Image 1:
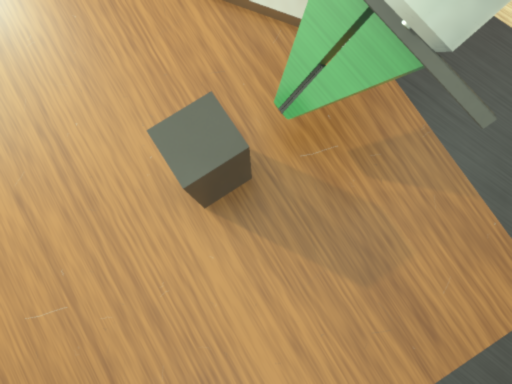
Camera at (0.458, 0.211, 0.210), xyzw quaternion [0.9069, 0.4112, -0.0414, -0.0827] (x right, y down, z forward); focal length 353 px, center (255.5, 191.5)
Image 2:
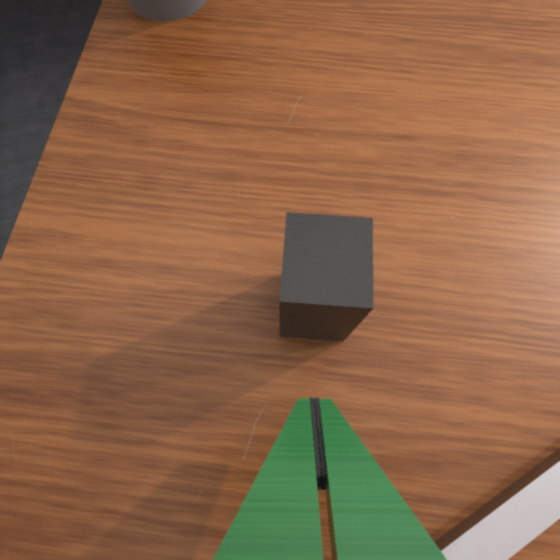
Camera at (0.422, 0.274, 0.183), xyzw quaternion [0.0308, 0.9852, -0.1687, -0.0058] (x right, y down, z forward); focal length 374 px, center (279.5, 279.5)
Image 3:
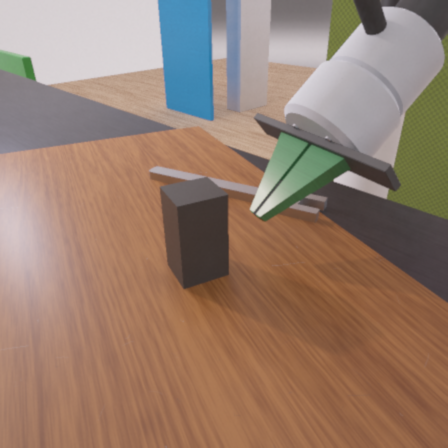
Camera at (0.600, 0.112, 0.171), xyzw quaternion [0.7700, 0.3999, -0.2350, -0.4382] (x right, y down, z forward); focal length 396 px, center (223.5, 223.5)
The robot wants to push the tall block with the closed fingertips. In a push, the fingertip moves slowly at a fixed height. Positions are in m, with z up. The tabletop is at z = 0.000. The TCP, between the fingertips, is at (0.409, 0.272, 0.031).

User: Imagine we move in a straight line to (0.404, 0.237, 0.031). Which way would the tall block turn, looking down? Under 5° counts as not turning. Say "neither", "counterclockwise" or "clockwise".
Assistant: neither

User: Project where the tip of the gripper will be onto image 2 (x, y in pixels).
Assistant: (317, 314)

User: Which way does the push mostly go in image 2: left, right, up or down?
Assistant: up

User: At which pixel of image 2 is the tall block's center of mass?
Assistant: (319, 286)
